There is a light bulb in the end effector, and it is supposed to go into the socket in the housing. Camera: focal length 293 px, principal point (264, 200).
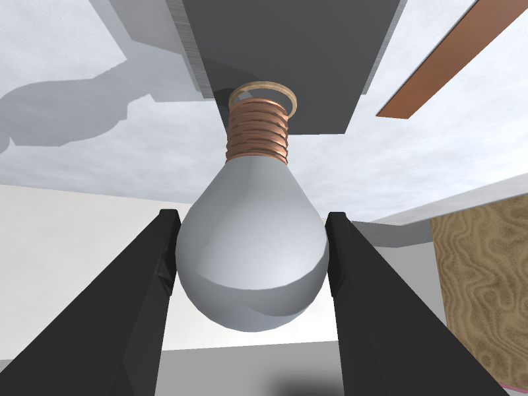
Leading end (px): (258, 114)
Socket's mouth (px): (262, 108)
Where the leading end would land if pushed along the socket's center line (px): (258, 101)

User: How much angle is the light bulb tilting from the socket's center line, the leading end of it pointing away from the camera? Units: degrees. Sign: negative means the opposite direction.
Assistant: 0

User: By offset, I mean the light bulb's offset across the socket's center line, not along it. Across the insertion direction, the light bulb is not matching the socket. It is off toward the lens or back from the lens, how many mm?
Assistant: Toward the lens, 4.7 mm.

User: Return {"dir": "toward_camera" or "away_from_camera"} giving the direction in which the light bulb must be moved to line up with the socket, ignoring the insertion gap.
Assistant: {"dir": "away_from_camera"}

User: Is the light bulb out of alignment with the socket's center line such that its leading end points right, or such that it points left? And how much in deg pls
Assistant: 1° right

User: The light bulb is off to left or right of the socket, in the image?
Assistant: Left

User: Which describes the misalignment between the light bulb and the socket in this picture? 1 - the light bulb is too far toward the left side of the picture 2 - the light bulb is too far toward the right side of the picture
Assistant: 1
